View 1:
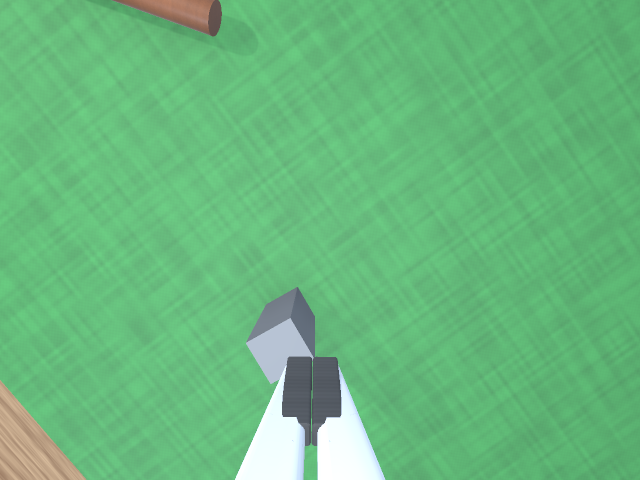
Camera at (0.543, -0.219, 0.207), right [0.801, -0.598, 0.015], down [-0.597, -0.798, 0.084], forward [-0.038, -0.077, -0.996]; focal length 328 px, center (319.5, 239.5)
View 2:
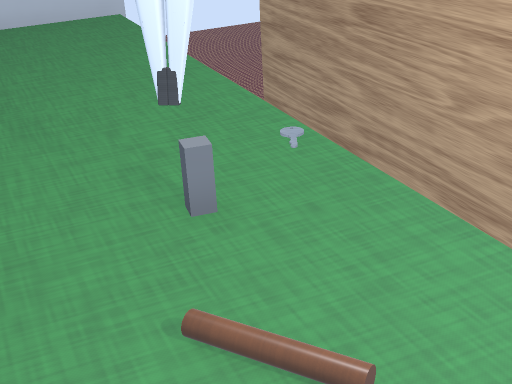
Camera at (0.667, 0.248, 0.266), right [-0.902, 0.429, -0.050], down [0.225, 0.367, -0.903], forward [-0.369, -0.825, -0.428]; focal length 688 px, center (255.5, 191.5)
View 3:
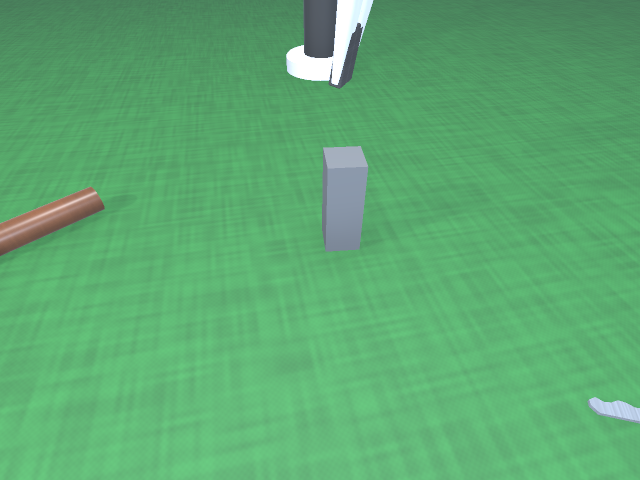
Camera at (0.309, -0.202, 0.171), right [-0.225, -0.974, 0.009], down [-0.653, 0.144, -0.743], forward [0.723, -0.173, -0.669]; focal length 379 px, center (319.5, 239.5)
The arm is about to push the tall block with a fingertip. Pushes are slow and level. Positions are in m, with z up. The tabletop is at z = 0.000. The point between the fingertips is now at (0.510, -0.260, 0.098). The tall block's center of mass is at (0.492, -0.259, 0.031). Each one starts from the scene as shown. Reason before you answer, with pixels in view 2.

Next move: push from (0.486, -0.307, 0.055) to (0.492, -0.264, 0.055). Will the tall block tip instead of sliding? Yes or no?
Center of mass: (198, 176)
Path: (183, 132) to (194, 148)
The push is 0.055 m up, and the edge of the base is 0.011 m past the center of mass.
Tipping takes table friction over about 0.2, and most tables have more.
Answer: Yes

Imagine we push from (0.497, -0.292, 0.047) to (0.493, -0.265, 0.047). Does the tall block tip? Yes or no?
Center of mass: (198, 176)
Path: (177, 148) to (193, 157)
The push is 0.047 m up, and the edge of the base is 0.012 m past the center of mass.
Tipping takes table friction over about 0.3, and most tables have more.
Answer: Yes
